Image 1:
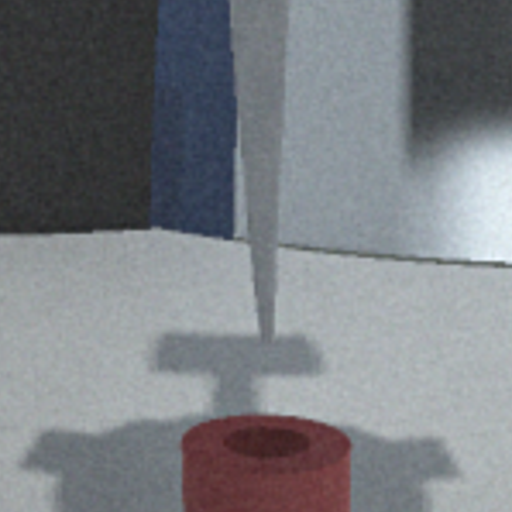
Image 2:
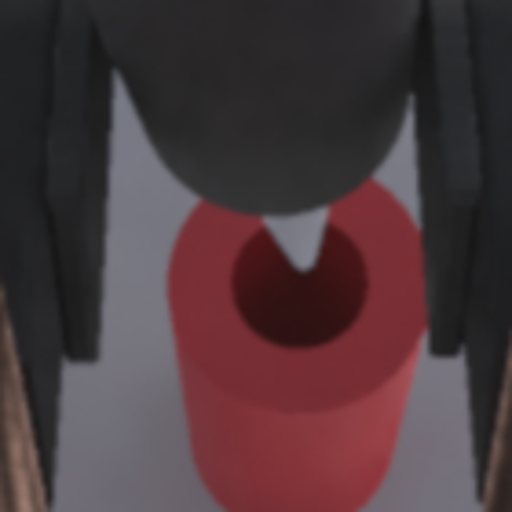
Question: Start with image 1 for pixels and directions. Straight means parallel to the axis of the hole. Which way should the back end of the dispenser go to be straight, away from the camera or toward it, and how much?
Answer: Away from the camera, 8 degrees.
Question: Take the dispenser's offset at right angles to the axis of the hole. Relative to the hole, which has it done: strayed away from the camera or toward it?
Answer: toward
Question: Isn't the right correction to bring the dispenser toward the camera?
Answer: No
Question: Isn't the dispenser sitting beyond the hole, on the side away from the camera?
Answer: No
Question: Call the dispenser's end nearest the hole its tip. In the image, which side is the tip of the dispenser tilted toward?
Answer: Right
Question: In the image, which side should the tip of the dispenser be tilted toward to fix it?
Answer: Left
